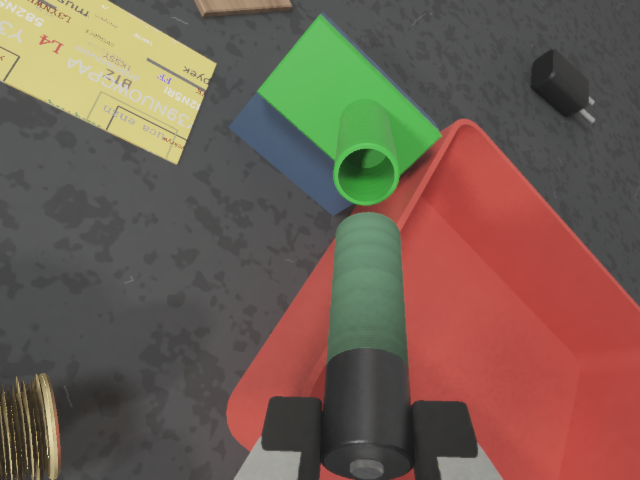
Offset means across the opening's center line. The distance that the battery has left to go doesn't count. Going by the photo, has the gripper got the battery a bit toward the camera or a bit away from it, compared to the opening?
A bit away from the camera, 3.8 mm.
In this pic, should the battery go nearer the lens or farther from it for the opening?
Nearer
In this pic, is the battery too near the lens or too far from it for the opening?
Too far
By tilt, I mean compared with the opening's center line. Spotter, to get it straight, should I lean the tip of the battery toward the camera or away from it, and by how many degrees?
Away from the camera, 16°
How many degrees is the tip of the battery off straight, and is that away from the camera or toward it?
16°, toward the camera
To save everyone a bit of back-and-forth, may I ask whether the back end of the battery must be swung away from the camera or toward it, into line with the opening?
Toward
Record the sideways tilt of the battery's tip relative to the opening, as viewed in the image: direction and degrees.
Right, 2°
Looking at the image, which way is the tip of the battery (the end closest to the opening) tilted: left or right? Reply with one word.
right
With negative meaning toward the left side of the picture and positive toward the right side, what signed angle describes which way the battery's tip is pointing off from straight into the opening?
+2°
